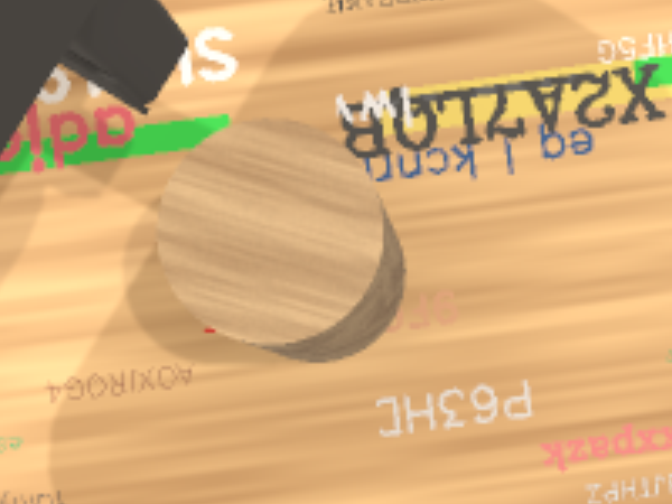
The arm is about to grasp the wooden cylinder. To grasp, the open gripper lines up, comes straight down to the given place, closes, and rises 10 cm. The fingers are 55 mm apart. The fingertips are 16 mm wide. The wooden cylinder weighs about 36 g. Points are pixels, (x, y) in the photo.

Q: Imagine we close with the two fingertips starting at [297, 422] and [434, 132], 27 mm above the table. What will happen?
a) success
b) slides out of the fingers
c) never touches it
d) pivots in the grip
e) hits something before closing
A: a
